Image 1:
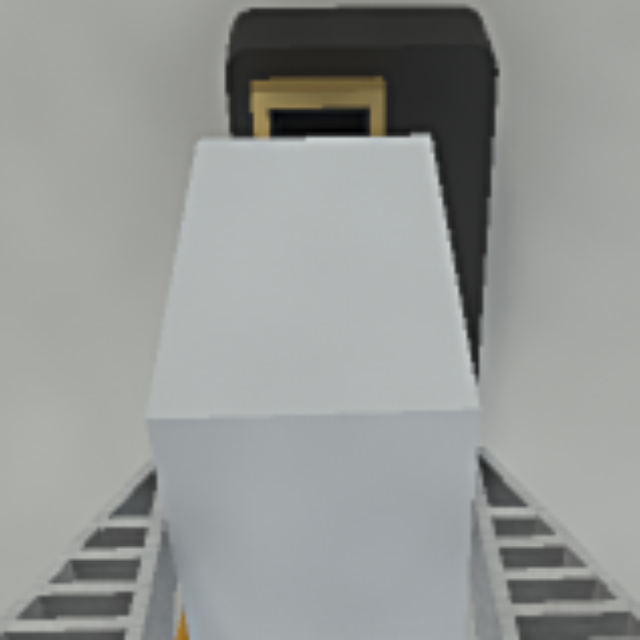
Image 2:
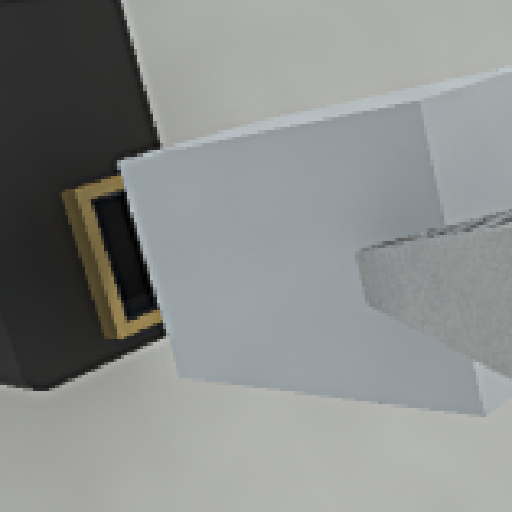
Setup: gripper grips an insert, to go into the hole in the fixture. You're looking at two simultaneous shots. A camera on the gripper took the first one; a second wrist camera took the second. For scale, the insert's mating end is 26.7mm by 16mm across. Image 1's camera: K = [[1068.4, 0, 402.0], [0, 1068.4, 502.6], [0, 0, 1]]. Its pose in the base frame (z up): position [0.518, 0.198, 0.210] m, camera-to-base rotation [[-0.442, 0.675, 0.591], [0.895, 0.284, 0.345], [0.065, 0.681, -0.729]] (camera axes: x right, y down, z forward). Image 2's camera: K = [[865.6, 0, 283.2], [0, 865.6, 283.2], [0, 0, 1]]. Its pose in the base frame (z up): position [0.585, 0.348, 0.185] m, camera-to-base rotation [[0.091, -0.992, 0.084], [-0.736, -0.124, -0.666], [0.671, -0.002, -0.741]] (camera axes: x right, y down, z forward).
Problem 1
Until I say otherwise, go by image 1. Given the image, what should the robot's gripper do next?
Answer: It's lined up and straight, so slide it straight in.
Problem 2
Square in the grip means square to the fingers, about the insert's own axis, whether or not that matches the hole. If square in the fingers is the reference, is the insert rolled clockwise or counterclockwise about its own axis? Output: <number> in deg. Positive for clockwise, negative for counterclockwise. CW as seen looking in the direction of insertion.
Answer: -1
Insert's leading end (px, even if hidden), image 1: x=320, y=209
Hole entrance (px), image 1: x=322, y=181
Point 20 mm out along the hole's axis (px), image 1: x=323, y=231
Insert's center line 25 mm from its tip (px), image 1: x=320, y=279
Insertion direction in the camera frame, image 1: [-0.07, -0.68, 0.73]
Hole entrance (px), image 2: x=142, y=249
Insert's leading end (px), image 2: x=171, y=247
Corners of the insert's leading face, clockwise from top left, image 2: x=128, y=201, x=182, y=184, x=211, y=289, x=159, y=311
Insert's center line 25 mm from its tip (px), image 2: x=242, y=242
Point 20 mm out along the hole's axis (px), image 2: x=192, y=246
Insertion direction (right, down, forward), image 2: [-0.67, 0.00, 0.74]
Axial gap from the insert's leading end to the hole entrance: 11 mm
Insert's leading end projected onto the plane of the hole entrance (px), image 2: x=143, y=248
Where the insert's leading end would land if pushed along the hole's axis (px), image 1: x=319, y=182
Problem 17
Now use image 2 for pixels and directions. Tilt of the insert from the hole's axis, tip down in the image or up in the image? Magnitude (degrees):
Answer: 0°
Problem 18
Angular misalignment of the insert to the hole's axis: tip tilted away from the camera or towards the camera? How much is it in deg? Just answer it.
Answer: 0°
